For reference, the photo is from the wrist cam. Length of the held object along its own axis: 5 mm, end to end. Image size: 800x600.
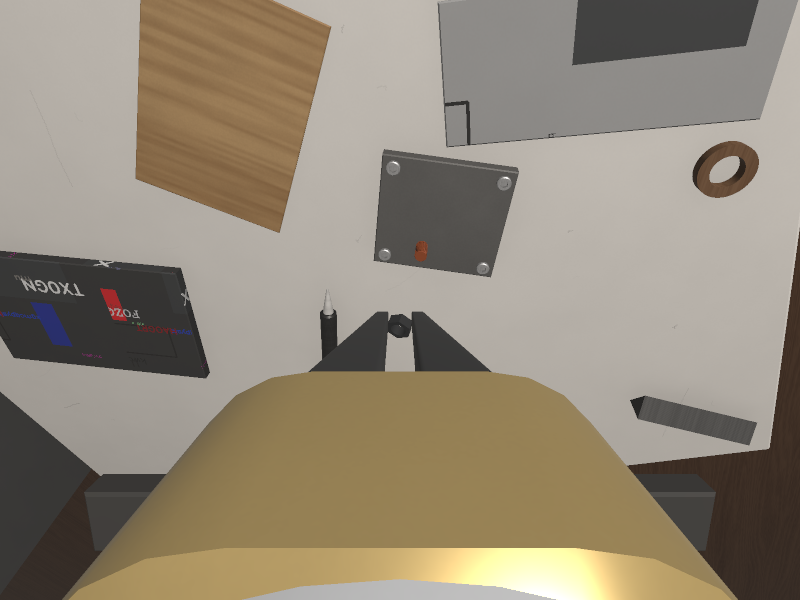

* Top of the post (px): (420, 256)
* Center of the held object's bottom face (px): (401, 321)
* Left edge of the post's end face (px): (414, 255)
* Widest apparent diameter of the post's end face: 12 px
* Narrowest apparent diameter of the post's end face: 10 px
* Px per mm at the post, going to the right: 2.1
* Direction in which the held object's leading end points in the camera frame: [0.28, -0.69, 0.67]
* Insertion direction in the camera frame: [0.10, -0.59, 0.81]
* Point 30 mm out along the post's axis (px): (416, 292)
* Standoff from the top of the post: 34 mm
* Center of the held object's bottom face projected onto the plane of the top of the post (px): (407, 279)
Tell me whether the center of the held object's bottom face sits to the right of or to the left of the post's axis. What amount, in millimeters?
5 mm left
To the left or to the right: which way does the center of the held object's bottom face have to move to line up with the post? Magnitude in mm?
5 mm right
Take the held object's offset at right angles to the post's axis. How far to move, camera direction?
14 mm toward the camera.
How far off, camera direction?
14 mm too far from the camera.
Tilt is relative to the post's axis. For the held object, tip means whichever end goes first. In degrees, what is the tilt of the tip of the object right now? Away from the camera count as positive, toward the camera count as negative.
-10°
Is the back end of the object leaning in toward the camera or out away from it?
away
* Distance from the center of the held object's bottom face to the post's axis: 15 mm
